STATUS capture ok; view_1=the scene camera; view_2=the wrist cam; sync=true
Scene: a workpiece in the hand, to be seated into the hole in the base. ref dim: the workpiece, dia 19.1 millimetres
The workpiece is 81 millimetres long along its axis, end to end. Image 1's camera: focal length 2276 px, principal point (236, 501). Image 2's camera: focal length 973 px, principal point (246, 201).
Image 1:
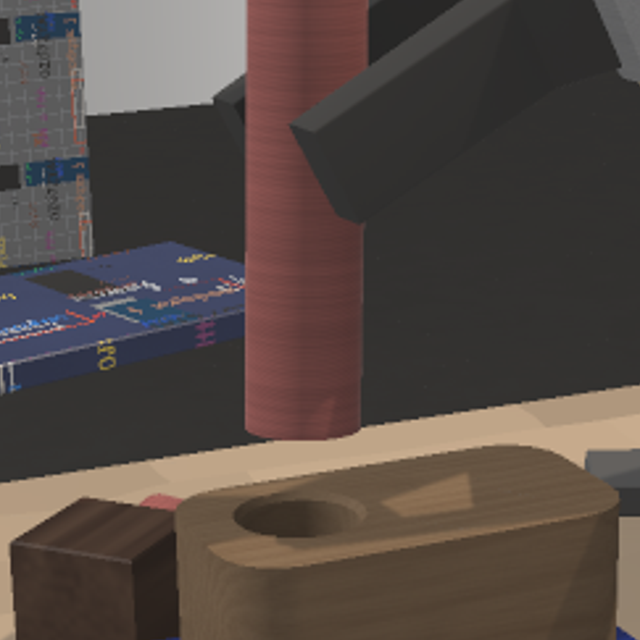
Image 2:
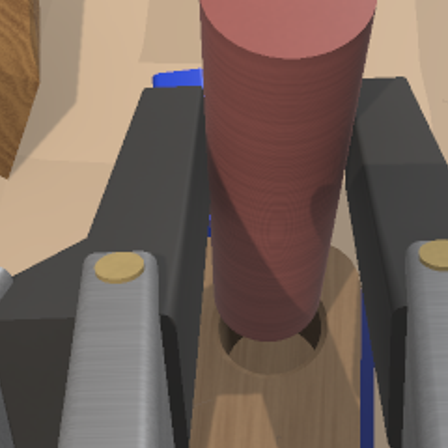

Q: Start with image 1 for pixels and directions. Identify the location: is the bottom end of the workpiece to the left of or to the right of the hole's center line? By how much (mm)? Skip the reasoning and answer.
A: right, 0.9 mm
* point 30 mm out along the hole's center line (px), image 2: (264, 245)

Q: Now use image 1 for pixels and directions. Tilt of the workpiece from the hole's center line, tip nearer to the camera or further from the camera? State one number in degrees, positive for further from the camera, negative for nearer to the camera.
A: -5

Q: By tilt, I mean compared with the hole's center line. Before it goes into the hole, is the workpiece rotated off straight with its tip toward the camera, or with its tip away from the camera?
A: It's rotated with its tip toward the camera.
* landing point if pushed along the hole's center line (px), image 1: (304, 512)
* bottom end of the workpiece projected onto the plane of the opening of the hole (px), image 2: (269, 328)
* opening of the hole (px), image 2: (269, 323)
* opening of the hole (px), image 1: (299, 513)

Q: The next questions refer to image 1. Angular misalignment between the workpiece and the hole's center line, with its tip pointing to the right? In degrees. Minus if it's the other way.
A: -2

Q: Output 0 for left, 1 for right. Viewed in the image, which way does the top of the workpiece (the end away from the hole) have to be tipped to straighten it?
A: 0
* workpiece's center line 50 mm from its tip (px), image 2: (277, 141)
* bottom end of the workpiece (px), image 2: (267, 291)
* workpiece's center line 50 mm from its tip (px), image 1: (306, 122)
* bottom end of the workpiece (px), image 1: (302, 426)

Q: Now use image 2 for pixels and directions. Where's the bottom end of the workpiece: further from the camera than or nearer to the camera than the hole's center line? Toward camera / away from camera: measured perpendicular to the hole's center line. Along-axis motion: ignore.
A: nearer

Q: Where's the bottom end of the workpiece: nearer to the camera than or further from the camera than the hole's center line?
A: nearer
